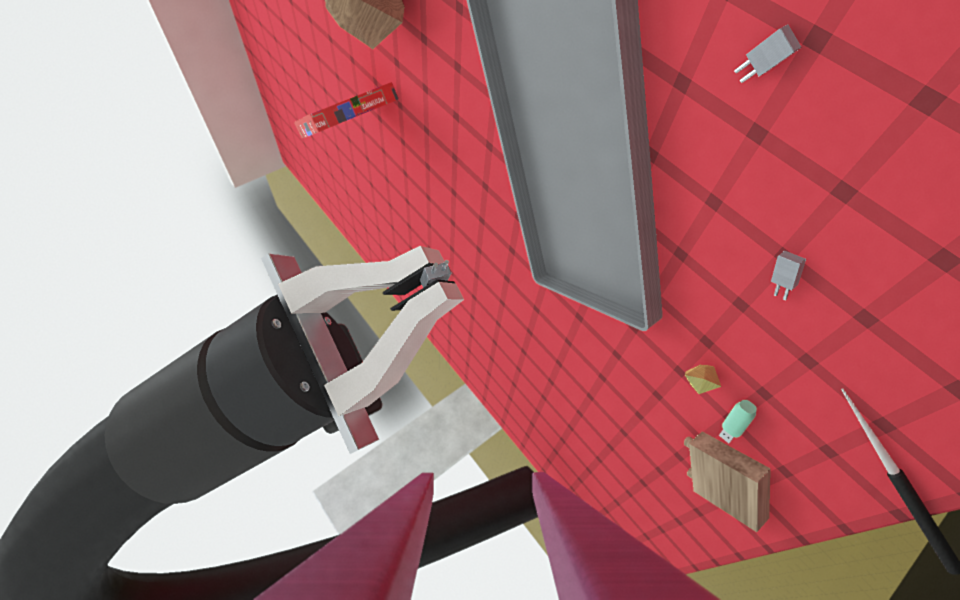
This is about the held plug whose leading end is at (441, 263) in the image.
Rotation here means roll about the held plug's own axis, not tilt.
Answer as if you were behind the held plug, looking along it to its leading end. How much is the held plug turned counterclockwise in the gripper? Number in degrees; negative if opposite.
7
